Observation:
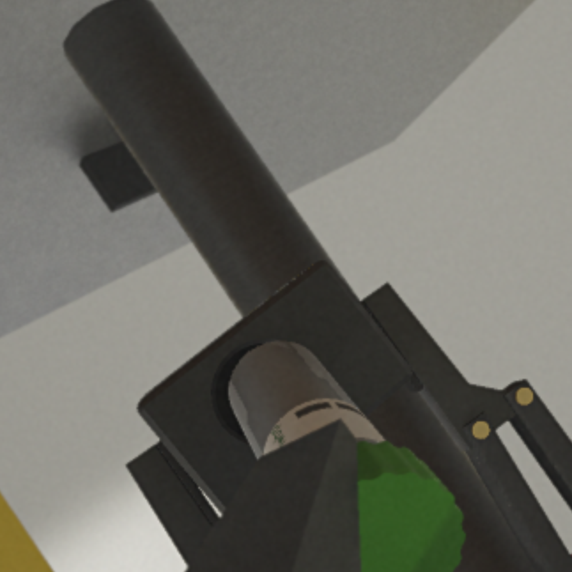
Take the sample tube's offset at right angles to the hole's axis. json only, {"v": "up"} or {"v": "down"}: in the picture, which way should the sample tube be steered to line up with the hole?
{"v": "down"}
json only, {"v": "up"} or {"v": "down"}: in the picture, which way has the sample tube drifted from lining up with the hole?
{"v": "up"}
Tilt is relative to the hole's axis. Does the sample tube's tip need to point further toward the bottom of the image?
Yes
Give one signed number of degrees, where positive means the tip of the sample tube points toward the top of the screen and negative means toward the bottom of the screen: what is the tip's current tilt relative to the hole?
20
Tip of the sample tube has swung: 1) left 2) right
1
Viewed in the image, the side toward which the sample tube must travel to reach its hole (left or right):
Left
